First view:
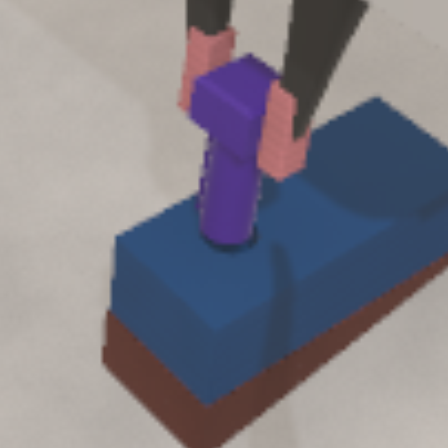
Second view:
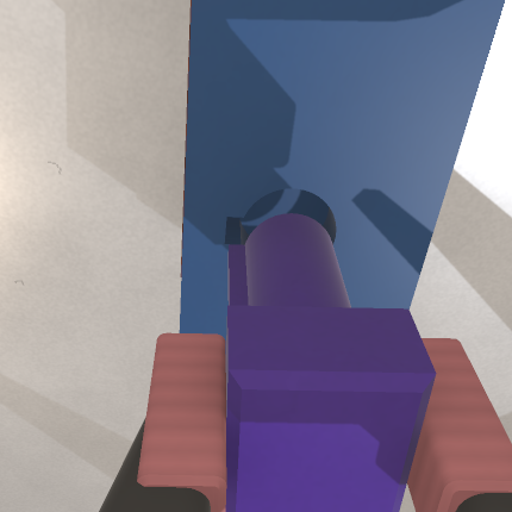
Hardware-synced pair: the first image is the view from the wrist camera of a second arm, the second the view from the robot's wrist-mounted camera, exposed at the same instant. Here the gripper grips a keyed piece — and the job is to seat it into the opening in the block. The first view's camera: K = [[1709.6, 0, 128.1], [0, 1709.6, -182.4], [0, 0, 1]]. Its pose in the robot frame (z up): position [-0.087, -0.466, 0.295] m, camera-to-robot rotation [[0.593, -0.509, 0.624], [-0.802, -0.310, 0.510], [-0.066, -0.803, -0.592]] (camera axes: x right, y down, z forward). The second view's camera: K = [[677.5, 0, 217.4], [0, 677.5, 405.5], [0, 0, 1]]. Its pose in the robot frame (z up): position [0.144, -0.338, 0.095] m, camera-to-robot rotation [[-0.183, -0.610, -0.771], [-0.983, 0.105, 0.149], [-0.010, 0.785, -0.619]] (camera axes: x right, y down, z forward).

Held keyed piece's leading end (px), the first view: x=225, y=225
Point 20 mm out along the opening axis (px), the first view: x=239, y=155
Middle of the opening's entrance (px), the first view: x=229, y=233
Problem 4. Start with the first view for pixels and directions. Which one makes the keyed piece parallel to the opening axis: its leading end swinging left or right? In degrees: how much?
2° right
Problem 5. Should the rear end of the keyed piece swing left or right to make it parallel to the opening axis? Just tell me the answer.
Left
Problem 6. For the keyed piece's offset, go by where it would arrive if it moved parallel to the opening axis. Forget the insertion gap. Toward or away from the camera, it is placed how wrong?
Too much toward the camera
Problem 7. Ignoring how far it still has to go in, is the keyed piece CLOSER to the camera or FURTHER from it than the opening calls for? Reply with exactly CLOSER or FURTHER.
CLOSER
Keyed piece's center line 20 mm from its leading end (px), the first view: x=239, y=144
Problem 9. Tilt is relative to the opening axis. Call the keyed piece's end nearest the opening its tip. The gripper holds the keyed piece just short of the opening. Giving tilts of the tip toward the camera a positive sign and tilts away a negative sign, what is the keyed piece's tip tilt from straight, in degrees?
+4°
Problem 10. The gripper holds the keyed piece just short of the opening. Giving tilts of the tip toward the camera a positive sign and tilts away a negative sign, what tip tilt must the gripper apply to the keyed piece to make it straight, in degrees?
-4°
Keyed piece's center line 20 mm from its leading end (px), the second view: x=304, y=351
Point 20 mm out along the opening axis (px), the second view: x=303, y=335
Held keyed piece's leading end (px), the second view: x=287, y=256
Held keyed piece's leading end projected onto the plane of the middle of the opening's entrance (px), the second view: x=286, y=245
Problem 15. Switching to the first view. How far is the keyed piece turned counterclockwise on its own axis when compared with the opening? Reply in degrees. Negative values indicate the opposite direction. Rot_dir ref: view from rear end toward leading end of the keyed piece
3
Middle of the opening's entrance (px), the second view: x=287, y=234
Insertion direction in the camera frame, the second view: [0.00, -0.68, 0.74]
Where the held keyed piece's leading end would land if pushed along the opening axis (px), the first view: x=224, y=236
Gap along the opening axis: 3 mm
